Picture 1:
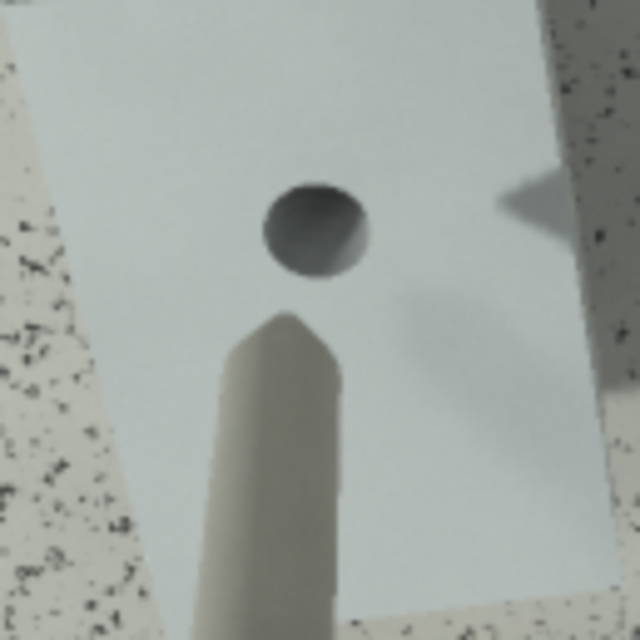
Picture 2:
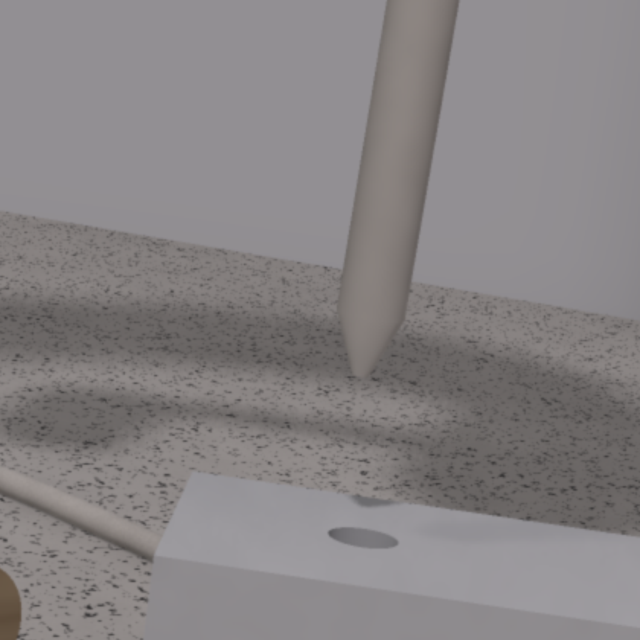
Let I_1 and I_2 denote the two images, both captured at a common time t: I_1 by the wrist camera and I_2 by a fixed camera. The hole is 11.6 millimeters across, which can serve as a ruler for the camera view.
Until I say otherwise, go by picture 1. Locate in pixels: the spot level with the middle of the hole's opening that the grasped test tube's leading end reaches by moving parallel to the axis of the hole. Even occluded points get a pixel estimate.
[303, 198]
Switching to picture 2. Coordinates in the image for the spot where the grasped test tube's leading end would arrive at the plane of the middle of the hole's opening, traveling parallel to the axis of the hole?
[337, 535]
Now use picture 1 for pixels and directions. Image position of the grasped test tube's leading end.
[285, 323]
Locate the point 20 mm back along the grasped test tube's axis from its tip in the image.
[277, 441]
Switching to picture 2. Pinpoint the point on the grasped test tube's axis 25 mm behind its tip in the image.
[386, 219]
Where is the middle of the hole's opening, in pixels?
[363, 537]
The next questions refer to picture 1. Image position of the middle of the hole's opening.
[317, 231]
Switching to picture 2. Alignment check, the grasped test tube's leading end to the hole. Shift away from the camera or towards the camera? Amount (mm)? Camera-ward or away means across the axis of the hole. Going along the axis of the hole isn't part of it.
0.7 mm away
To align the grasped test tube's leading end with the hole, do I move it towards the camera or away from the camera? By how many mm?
0.7 mm away
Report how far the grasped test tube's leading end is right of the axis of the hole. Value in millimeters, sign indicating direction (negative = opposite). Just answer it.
-4.3
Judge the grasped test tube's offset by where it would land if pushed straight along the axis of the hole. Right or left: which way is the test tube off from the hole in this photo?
It's off to the left.
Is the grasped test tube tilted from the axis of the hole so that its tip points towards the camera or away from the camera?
Towards
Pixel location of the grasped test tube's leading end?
[360, 375]
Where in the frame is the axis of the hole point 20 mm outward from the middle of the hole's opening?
[381, 418]
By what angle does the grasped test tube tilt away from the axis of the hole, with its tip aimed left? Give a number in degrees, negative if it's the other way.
1
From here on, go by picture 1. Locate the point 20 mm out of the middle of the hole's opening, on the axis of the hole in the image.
[305, 325]
